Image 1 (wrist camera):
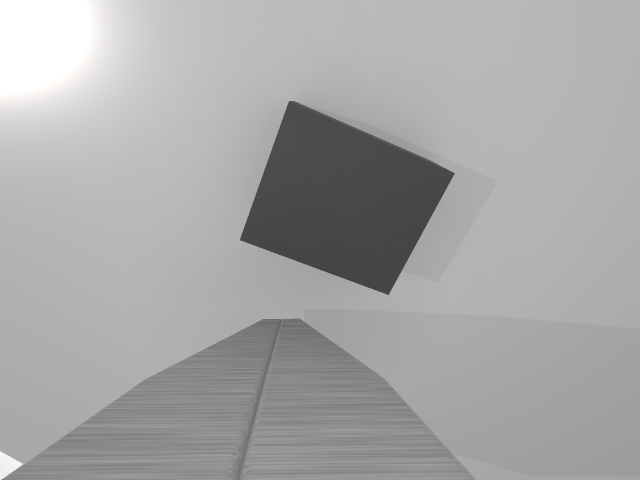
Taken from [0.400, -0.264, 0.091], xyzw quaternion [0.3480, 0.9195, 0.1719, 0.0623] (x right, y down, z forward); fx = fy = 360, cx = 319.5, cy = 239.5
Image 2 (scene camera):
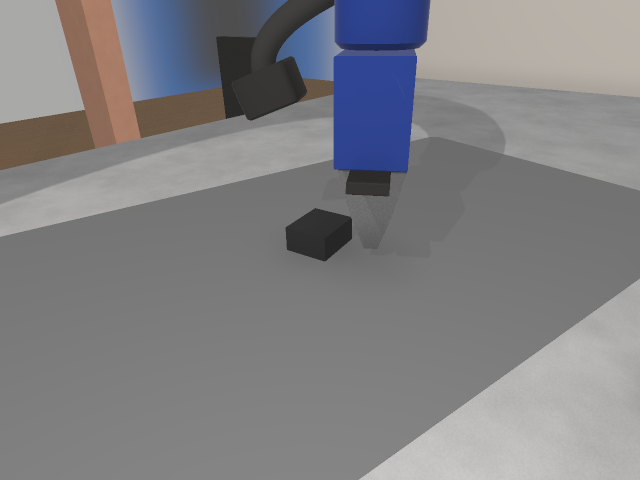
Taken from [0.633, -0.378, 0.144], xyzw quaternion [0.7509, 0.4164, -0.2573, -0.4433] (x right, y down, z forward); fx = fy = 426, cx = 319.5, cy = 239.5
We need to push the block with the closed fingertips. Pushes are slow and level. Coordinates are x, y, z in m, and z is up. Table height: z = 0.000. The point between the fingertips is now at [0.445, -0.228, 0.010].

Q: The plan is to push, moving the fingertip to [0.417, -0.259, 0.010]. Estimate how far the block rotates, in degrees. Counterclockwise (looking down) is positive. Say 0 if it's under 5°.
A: -42
